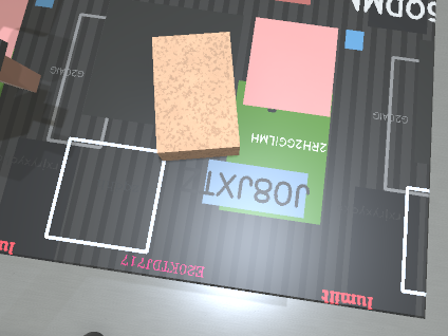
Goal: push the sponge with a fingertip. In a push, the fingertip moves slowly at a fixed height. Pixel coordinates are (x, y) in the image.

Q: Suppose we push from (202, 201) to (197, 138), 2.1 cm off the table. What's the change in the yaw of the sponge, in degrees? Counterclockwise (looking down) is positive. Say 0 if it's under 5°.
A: 0
